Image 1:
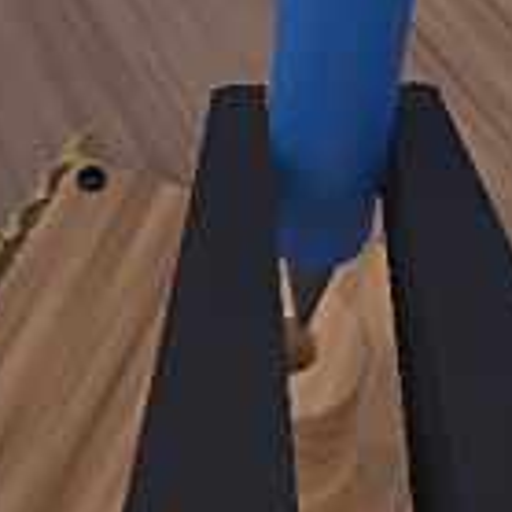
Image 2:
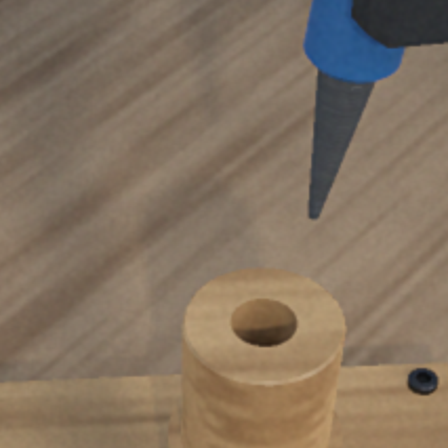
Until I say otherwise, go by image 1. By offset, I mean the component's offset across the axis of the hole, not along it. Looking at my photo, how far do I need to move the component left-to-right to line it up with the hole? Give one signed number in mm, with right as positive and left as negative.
-1.9 mm
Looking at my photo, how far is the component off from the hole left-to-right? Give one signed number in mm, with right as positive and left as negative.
+1.9 mm
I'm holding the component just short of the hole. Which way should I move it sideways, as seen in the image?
Left.
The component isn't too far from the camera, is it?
No, it isn't.
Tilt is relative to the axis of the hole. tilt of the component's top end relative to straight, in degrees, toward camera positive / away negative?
+6°
